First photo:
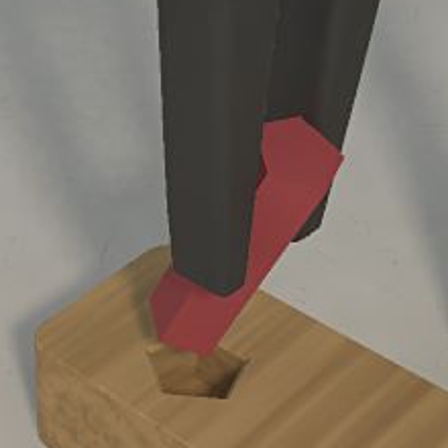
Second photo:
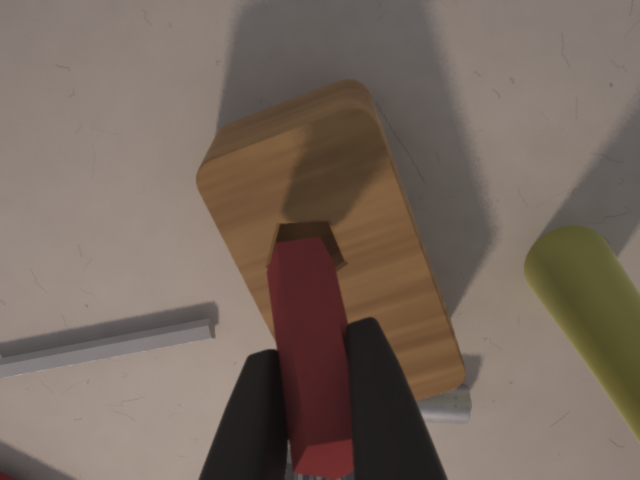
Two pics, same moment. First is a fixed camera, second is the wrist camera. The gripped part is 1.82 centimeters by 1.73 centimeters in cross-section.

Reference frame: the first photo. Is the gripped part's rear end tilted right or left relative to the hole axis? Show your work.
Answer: Tip at (186, 321)
50 mm back along its center line: (285, 172)
If it were straight, that would be at (203, 123)
The difference has a component of 85.3 px right
At about 5.39 px/mm, that's 85.3 / 5.39 = 15.8 mm
Its rear end leans asin(15.8 / 50) = 18° that way, so its tip points left
Answer: right

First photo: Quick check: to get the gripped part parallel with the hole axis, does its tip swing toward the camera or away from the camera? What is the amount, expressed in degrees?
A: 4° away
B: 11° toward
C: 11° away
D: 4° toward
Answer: B

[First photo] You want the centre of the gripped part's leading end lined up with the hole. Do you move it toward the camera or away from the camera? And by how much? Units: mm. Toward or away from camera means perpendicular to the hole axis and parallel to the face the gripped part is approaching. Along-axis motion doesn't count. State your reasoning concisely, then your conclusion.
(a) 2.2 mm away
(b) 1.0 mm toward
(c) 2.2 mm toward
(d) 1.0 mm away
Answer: The first photo: tip at (186, 321), hole at (196, 364)
The second photo: tip at (299, 260), hole at (306, 253)
Let g be the gap along the axis, d the offset away from the first photo's camera, and s the offset to the right in the first photo
s ≈ -3.0 mm
In the first photo it looks 9.1 mm out along the axis: 0.73 g + 0.68 d + 0.01 s = 9.1
In the second photo it looks 1.9 mm out along the axis: 0.47 g - 0.77 d + 0.43 s = 1.9
Solving: g = 10.4 mm, d = 2.2 mm
Answer: c

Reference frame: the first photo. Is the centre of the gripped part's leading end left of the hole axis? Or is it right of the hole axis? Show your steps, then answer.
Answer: Tip at (186, 321), hole at (196, 364)
Gap along the axis ≈ 10.4 mm
Pushed straight in, it lands at (184, 356)
Its miss has a component of 13.4 px left
Scale that way ≈ 4.53 px/mm
Offset = 13.4 / 4.53 = 3.0 mm
Answer: left
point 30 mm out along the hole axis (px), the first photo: (206, 258)
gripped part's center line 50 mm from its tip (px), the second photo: (331, 434)
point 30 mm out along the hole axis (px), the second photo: (302, 312)
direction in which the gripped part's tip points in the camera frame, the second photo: [-0.15, -0.71, 0.69]
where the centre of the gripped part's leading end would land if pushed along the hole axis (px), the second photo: (301, 242)

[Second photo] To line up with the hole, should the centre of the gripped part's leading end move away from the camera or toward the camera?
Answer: away

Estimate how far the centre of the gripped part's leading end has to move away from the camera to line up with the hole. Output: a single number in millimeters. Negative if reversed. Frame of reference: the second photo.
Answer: +3.4

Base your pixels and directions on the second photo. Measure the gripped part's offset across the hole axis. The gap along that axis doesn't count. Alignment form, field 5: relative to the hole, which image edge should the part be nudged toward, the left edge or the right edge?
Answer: Right edge
